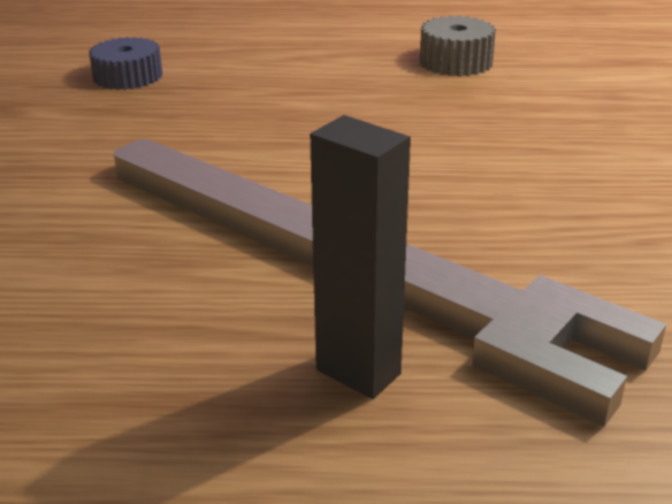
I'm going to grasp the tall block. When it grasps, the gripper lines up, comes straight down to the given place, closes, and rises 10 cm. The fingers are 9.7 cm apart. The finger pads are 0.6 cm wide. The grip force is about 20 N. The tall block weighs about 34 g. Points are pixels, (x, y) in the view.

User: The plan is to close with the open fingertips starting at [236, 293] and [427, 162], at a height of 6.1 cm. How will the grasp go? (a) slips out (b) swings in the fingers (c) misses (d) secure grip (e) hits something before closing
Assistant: d
